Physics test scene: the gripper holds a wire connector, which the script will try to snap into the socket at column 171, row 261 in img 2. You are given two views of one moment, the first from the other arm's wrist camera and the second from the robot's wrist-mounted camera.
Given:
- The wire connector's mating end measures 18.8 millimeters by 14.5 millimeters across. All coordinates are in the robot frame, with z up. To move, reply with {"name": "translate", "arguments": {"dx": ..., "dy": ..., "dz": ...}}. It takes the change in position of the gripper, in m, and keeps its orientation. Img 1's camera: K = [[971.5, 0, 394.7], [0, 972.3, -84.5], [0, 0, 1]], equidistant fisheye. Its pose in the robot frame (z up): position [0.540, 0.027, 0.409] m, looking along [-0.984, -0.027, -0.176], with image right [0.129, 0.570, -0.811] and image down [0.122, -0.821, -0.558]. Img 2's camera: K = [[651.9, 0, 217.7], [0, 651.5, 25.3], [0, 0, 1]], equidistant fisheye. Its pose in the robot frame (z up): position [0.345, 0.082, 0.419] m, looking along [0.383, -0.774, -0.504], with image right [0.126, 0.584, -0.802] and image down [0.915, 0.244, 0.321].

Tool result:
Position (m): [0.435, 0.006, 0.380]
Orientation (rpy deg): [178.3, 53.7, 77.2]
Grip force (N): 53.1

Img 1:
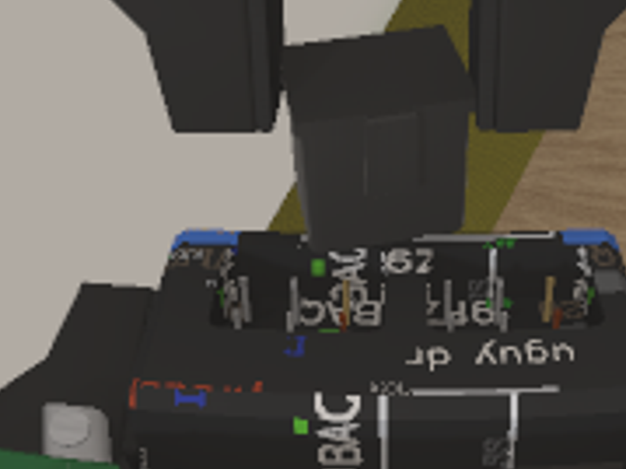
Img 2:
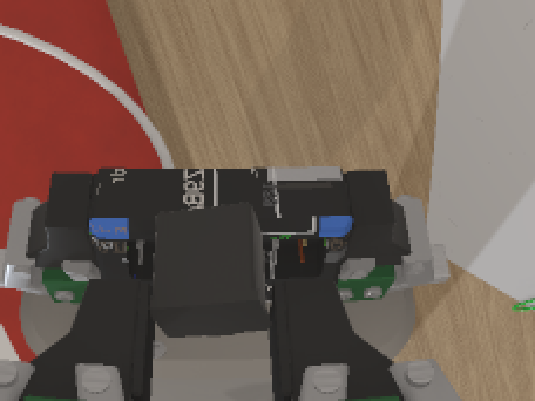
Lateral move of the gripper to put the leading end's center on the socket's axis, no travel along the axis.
{"name": "translate", "arguments": {"dx": 0.013, "dy": -0.008, "dz": 0.007}}
